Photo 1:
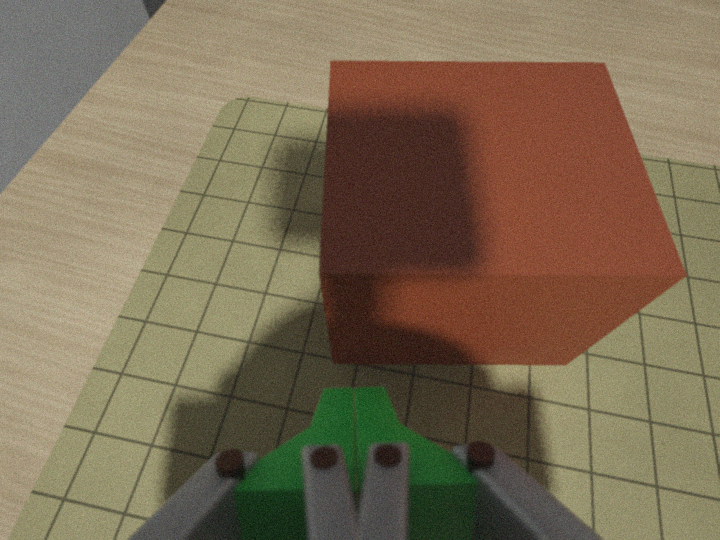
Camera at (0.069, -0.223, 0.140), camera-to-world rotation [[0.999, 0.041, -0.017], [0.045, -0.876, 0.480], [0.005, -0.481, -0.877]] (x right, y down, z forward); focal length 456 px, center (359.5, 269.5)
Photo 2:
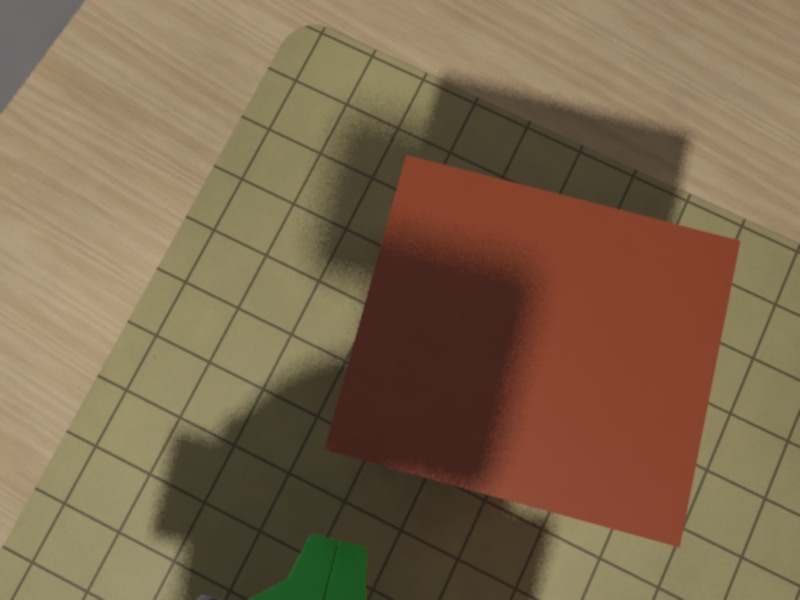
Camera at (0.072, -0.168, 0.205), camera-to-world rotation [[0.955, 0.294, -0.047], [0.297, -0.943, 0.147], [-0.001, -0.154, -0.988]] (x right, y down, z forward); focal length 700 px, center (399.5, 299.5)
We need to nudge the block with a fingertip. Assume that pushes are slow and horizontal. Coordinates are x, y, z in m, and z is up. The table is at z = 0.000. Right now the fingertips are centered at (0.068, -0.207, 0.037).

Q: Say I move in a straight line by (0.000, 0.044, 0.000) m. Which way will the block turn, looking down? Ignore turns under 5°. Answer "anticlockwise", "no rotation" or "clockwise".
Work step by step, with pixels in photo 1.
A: The push goes from (355, 432) to (363, 257).
In photo 1, it goes mostly up.
The center of mass is at (457, 225). Projected to the push's height, it's at (462, 212).
The push's line passes left of the center of mass.
Pushing up, left of the center of mass, turns it clockwise.
Answer: clockwise

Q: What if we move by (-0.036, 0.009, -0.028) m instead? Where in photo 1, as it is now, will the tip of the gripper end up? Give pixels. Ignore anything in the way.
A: (229, 410)

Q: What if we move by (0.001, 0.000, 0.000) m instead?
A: (359, 432)
